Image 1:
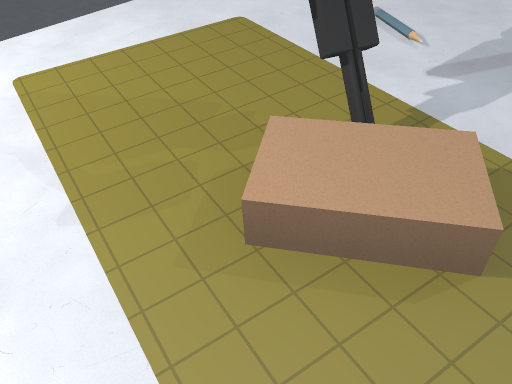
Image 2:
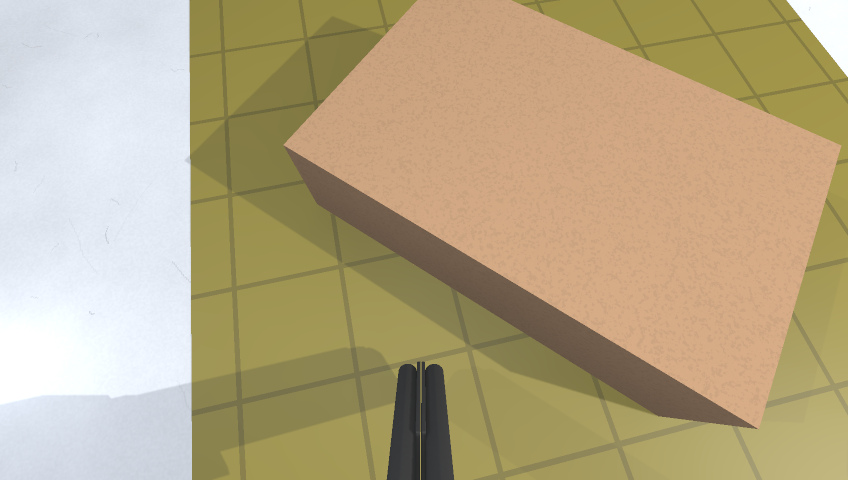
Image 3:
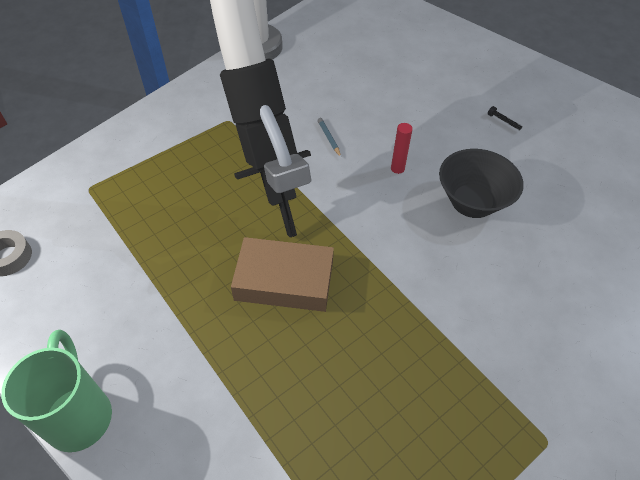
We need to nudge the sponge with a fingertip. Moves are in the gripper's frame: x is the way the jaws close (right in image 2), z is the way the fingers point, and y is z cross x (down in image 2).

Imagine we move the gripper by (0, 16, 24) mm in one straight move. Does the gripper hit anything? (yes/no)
yes

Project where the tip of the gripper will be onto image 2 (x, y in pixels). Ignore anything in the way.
(420, 385)

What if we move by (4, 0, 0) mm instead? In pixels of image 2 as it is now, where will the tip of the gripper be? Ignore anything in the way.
(438, 385)

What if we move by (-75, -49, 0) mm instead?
(60, 174)

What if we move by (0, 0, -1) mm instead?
(420, 387)
